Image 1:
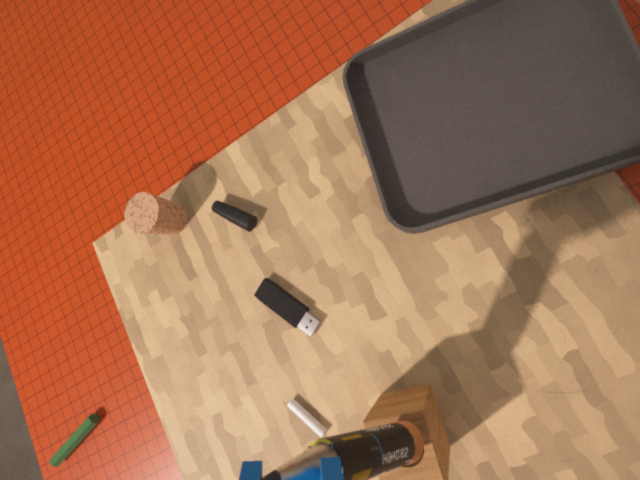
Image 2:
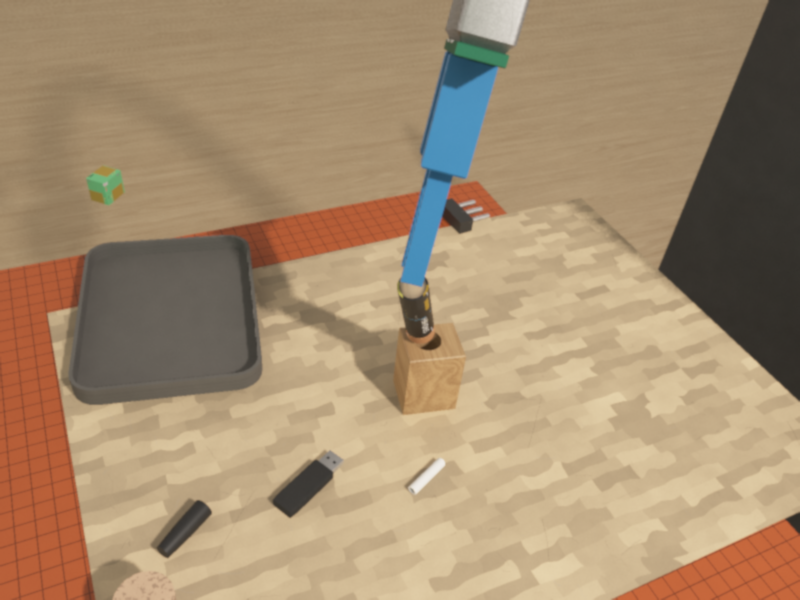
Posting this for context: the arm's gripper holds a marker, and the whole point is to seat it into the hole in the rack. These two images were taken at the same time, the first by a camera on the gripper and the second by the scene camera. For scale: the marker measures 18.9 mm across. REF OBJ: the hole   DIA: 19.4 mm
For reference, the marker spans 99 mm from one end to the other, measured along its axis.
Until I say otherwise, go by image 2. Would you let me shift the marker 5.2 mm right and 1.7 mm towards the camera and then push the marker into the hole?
Not yet. Tilt the marker's tail end 7° right and 23° away from the camera, pivoting on its leading end. Then make that move, and guide it straight in.
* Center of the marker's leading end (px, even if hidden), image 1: [407, 441]
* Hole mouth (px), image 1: [404, 447]
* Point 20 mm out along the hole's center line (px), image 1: [399, 464]
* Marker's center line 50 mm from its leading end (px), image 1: [346, 458]
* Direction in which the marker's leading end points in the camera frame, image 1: [0.64, 0.22, 0.73]
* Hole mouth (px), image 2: [427, 340]
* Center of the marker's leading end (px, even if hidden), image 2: [420, 331]
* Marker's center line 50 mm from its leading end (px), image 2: [414, 297]
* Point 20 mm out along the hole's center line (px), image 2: [430, 318]
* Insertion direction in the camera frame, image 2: [-0.08, 0.74, 0.67]
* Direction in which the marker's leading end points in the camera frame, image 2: [0.10, 0.45, 0.89]
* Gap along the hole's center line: 5.5 mm
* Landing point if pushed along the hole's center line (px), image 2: [419, 337]
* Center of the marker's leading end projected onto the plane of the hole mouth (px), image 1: [408, 437]
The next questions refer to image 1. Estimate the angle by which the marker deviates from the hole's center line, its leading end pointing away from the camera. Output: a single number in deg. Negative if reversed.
1
